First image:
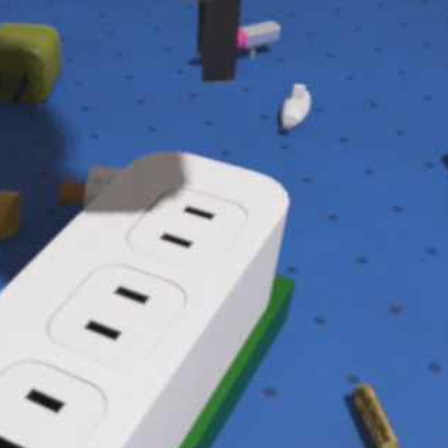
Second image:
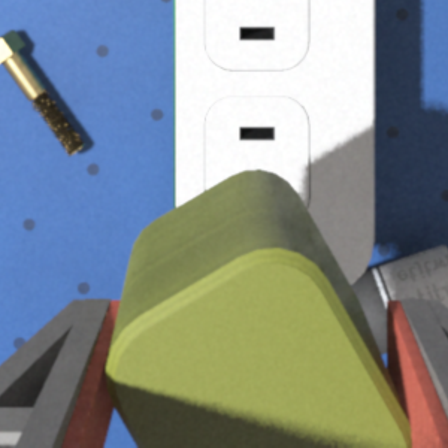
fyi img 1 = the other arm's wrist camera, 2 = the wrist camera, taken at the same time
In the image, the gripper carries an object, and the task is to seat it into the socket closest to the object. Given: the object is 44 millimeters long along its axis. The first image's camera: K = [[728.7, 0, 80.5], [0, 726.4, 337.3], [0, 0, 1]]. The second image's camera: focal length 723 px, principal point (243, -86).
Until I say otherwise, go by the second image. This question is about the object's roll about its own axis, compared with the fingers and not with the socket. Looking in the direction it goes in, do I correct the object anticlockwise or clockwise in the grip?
clockwise

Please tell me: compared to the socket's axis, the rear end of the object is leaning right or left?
right

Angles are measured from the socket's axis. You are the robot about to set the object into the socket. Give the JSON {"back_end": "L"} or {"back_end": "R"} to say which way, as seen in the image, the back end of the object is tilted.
{"back_end": "R"}

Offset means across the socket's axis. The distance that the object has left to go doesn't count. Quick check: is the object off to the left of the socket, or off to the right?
It's off to the left.

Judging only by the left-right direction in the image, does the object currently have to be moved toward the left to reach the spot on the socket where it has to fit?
No

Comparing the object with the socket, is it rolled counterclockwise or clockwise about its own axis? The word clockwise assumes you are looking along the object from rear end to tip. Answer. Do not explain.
counterclockwise

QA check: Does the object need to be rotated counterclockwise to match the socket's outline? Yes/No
No

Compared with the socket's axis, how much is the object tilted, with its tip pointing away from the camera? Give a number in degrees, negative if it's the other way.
0

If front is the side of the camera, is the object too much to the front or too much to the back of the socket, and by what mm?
Too much to the front, 3.0 mm.
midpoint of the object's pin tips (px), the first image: (214, 67)
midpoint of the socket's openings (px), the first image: (188, 226)
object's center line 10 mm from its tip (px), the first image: (217, 16)
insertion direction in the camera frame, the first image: [0.04, 0.70, 0.71]
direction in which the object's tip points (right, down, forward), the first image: [0.07, 0.71, 0.70]
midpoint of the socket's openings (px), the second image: (257, 161)
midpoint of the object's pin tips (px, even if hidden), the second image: (241, 233)
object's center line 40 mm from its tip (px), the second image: (260, 393)
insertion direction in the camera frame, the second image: [-0.01, 0.00, 1.00]
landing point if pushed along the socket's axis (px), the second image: (239, 149)
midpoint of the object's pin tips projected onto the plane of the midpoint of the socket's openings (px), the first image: (198, 237)
